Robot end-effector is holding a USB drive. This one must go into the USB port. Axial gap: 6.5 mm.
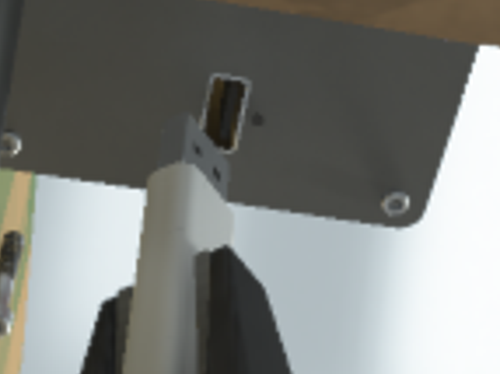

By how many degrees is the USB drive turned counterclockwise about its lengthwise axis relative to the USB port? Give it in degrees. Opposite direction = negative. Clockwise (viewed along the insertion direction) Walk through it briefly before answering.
Across its tip, its midline runs from [183, 148] to [209, 137]
Matched to the USB port, that would run from [181, 140] to [211, 145]
So it's rolled about 41° counterclockwise
Final answer: 41
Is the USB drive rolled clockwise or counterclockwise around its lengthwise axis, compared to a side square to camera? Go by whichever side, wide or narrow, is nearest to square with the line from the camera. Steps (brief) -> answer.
Across its tip, its midline runs from [183, 148] to [209, 137]
Square to the camera, that would run from [181, 141] to [211, 144]
So it's rolled about 35° counterclockwise
Final answer: Counterclockwise
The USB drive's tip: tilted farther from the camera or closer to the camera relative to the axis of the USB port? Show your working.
If it were straight, the USB drive would be seen about 33° from end-on
It's seen about 41° from end-on
Its rear end leans 41 - 33 = 8° farther from the camera, so its tip points closer to the camera
Final answer: Closer
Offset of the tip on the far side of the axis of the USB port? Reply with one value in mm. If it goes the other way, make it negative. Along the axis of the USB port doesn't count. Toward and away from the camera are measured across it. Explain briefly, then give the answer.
Tip at [196, 142], USB port at [223, 114]
Gap along the axis ≈ 6.5 mm
Pushed straight in, it lands at [197, 119]
Its miss has a component of 6.3 px farther from the camera
Scale that way ≈ 5.52 px/mm
Offset = 6.3 / 5.52 = 1.1 mm
Final answer: 1.1
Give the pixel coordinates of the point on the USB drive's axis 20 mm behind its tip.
[188, 238]
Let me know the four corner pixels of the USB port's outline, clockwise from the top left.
[213, 76], [247, 82], [232, 150], [200, 145]
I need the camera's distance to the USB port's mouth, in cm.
18.3 cm
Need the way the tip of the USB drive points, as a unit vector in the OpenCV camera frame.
[0.02, -0.62, 0.78]
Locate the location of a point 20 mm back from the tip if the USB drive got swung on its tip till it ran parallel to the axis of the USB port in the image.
[191, 224]
